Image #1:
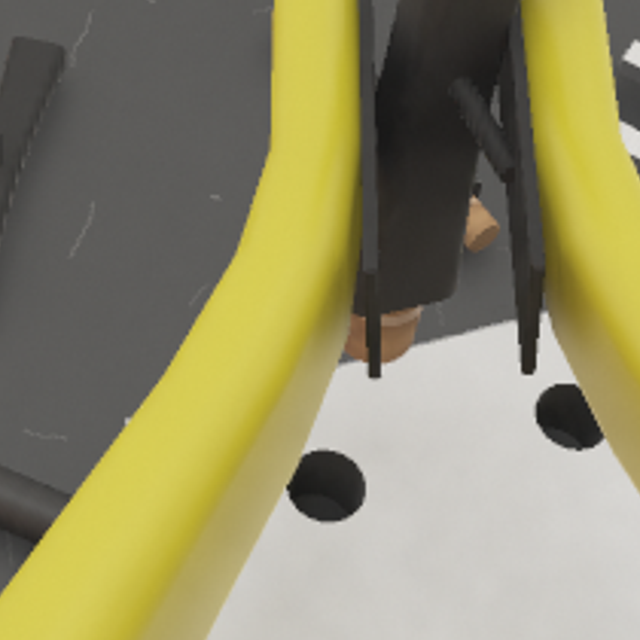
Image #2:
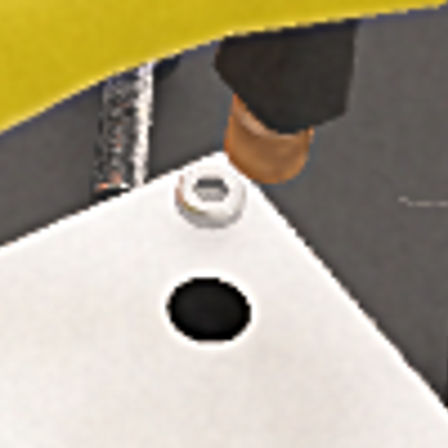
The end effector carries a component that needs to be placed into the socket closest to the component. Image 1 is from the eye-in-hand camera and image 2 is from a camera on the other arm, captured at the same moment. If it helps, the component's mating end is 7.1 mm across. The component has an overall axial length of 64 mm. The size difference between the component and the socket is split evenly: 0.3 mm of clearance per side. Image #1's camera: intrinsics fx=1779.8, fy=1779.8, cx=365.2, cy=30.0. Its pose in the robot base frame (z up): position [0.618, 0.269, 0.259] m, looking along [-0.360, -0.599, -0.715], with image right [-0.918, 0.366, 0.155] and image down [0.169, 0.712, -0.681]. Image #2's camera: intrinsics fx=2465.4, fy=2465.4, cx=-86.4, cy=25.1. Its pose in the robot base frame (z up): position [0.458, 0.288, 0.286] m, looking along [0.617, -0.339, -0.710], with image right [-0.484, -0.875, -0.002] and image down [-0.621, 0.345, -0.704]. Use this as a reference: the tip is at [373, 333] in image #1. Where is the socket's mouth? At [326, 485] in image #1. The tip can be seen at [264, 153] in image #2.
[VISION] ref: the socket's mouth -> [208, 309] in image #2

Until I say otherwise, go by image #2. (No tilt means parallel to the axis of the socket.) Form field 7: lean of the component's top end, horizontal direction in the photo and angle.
Right, 3°

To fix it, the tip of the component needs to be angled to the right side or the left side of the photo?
It needs to be angled to the right side.

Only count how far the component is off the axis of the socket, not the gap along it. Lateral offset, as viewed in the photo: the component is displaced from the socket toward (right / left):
Right

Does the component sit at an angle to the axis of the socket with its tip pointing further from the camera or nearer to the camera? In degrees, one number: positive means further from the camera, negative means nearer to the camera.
-1
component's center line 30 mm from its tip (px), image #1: [434, 95]
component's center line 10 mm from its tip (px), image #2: [283, 71]
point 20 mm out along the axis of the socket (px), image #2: [228, 164]
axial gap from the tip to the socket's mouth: 22.2 mm
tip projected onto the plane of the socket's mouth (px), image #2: [240, 315]
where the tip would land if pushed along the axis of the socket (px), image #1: [337, 461]
